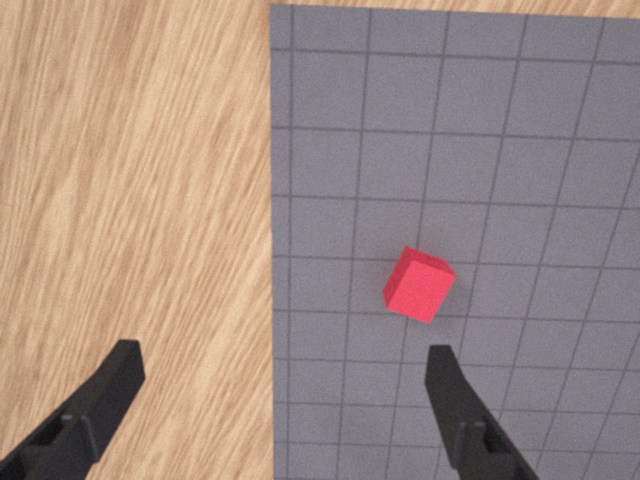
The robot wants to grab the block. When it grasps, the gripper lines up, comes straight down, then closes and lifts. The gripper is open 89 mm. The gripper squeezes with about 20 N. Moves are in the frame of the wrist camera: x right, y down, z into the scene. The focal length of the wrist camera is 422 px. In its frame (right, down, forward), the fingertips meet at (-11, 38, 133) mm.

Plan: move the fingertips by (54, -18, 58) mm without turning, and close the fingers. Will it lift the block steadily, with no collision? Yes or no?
Yes
